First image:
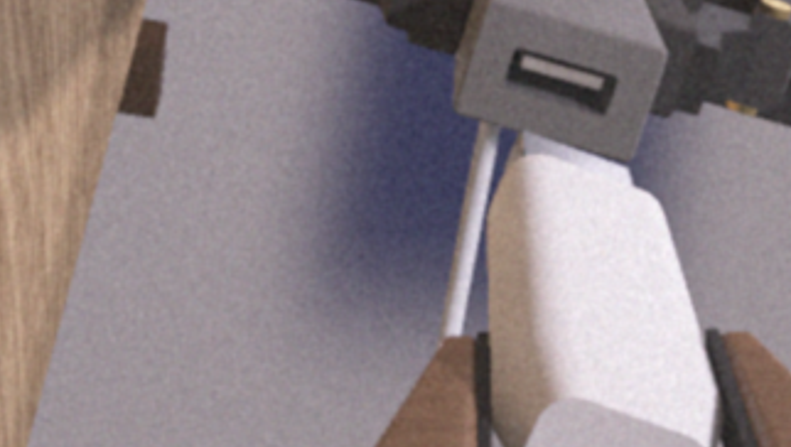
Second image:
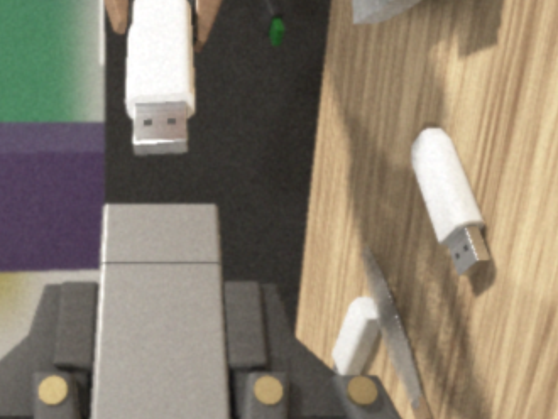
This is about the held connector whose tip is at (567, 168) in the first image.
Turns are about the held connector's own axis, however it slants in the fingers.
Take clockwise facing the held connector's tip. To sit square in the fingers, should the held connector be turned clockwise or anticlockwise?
clockwise

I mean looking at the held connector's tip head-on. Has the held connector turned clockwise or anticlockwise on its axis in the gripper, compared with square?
anticlockwise
